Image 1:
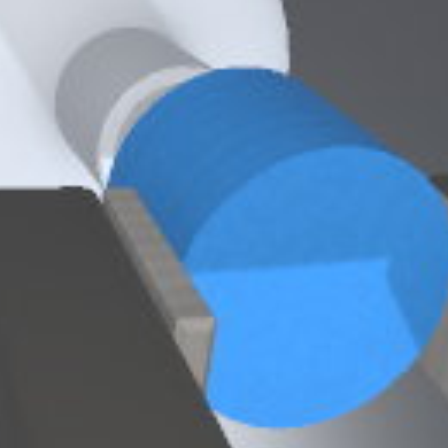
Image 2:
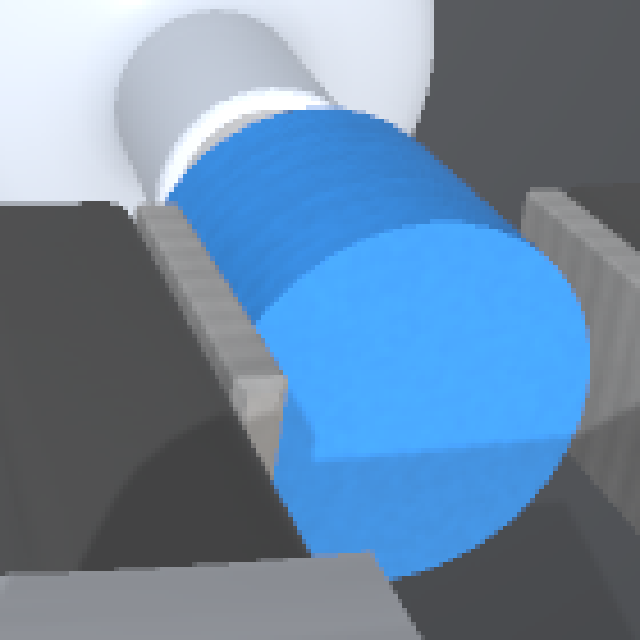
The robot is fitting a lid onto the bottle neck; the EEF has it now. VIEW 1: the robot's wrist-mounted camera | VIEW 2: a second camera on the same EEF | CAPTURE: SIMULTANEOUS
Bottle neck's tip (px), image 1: (181, 150)
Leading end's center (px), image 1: (229, 190)
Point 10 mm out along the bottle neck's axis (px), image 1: (222, 189)
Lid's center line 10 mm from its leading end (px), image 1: (276, 245)
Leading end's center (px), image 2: (302, 267)
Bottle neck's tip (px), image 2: (266, 195)
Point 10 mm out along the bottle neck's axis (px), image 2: (308, 264)
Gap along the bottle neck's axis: 10 mm
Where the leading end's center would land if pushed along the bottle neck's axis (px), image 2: (259, 195)
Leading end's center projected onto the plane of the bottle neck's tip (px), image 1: (186, 150)

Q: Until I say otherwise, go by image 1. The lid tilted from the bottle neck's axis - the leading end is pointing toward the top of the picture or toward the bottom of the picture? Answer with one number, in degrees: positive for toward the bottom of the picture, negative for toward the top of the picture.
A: -3

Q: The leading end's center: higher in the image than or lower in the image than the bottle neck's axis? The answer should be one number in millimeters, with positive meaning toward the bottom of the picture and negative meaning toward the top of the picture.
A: 0

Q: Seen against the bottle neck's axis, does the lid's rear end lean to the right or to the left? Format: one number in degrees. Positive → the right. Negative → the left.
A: -1
